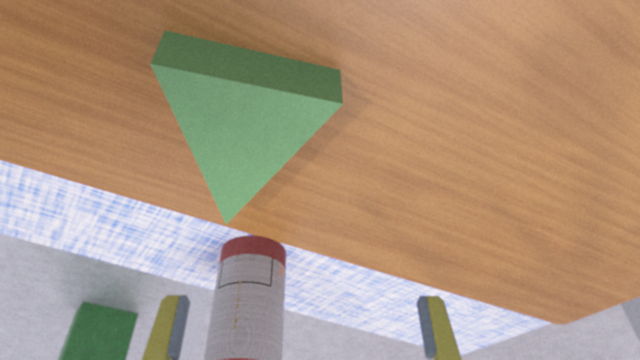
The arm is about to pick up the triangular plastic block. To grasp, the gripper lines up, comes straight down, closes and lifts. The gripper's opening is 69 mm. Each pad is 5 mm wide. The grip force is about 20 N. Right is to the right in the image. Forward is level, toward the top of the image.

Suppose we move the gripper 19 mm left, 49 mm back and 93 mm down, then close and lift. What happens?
It's held firmly, and lifts cleanly.

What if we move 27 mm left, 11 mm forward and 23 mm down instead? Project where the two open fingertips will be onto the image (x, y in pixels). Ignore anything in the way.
(107, 215) and (326, 216)

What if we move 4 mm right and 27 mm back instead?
(219, 331) and (415, 331)
